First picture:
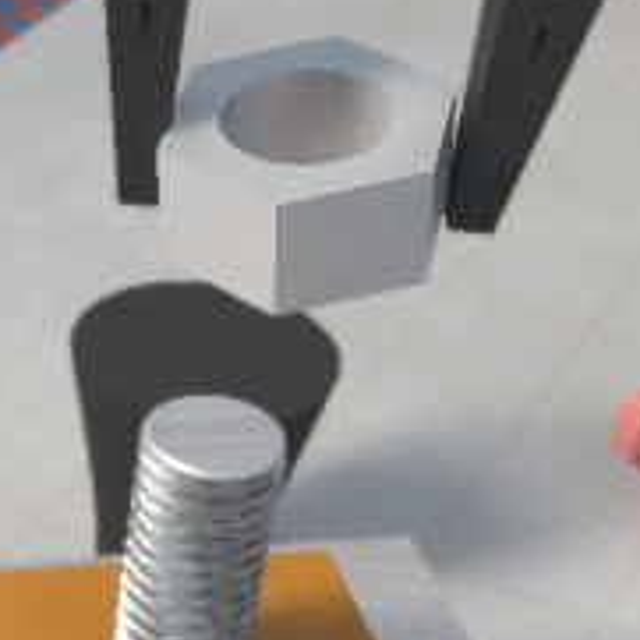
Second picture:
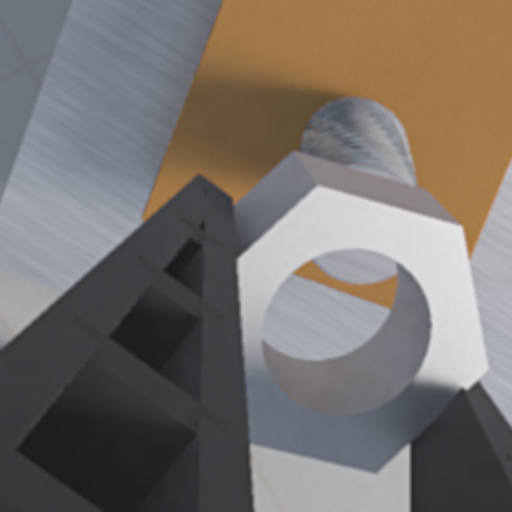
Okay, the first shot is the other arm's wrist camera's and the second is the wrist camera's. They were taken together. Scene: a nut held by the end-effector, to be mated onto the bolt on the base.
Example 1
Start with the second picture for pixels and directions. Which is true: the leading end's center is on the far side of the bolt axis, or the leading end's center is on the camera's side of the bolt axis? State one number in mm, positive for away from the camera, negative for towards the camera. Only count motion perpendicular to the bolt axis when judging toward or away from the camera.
-3
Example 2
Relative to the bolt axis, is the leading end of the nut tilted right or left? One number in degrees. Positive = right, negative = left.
-11
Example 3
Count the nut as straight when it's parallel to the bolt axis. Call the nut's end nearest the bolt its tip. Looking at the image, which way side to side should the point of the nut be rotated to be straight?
Right
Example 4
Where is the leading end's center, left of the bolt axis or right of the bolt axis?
Left
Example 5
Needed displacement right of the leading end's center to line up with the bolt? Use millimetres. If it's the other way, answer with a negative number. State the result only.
+5
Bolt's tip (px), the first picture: (215, 432)
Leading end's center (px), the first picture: (304, 227)
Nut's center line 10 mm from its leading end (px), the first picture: (306, 146)
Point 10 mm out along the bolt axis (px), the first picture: (227, 356)
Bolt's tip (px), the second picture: (362, 225)
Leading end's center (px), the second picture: (320, 284)
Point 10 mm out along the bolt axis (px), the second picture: (365, 253)
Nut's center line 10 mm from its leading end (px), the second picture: (340, 319)
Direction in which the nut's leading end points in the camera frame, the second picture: [-0.18, -0.14, 0.97]
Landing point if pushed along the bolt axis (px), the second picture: (318, 207)
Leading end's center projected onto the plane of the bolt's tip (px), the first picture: (267, 430)
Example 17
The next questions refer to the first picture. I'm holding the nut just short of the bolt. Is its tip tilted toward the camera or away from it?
Away from the camera.
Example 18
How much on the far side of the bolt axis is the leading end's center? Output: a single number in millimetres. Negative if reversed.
+2
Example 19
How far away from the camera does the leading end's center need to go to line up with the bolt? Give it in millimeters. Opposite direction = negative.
-2
